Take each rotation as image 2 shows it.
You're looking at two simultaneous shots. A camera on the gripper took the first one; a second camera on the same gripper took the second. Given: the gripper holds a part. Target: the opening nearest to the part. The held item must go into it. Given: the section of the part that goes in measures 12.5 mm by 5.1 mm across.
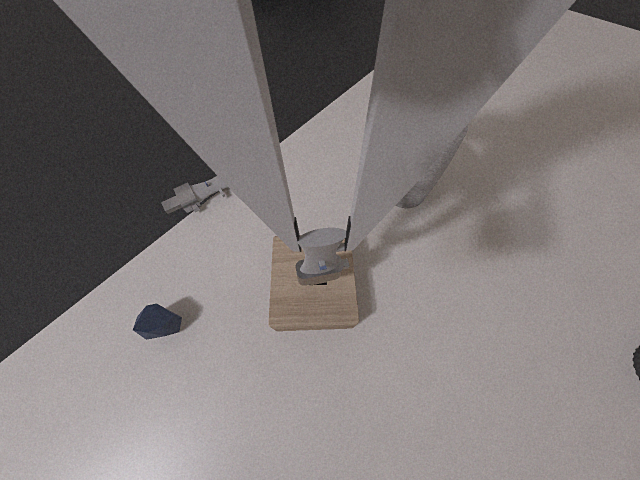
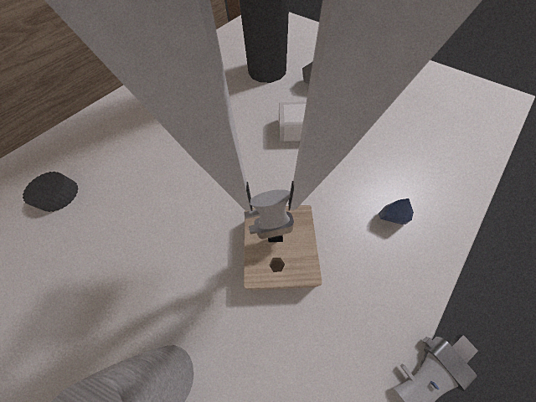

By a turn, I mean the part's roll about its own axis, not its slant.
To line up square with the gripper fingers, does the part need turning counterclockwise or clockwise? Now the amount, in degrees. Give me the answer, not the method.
11° clockwise

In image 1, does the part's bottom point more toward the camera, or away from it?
away
